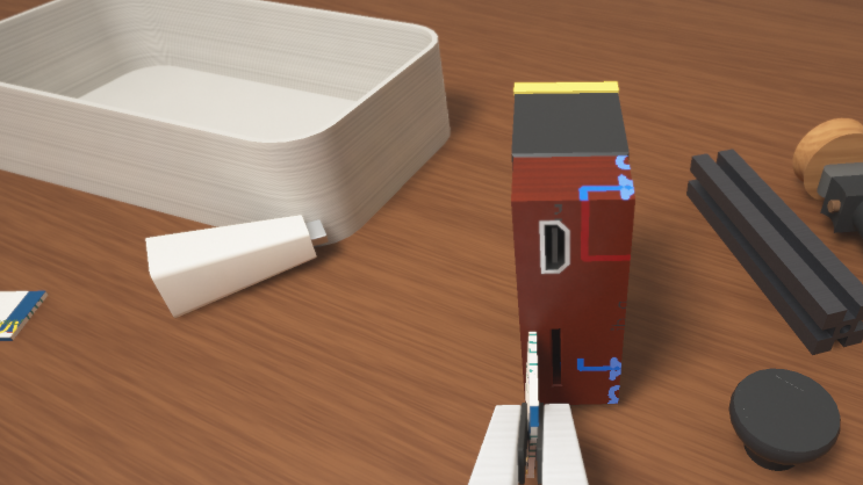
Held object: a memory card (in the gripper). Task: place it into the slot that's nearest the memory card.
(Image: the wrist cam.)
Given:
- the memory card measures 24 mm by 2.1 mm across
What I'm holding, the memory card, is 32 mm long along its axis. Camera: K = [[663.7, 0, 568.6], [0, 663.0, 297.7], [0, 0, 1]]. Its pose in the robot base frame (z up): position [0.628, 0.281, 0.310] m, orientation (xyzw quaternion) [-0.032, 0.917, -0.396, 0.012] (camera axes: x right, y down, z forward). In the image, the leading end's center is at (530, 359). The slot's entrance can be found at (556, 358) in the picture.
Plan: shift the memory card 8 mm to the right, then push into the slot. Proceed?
No. Turn the memory card 4° anticlockwise, as seen from its tail end. Then make that move, and push it straight in.
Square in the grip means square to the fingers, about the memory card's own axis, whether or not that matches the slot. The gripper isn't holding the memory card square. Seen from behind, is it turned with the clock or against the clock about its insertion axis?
It's turned with the clock.
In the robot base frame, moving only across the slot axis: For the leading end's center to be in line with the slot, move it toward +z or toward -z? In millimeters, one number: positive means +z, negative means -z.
0
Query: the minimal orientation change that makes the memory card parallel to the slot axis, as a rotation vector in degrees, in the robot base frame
[1, 0, -1]
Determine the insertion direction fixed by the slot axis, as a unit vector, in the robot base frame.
[0.10, -0.99, 0.00]
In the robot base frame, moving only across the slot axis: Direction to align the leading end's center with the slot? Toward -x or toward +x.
-x
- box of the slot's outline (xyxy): [551, 329, 561, 385]
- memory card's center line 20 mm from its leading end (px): (531, 415)
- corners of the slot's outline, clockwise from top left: (551, 330), (560, 329), (561, 385), (552, 385)
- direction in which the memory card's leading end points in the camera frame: [-0.05, -0.69, 0.72]
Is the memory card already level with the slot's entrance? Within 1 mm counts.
yes
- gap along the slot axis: 0 mm
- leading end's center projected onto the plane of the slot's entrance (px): (530, 358)
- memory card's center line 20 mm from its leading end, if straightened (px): (530, 414)
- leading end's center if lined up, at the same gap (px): (556, 359)
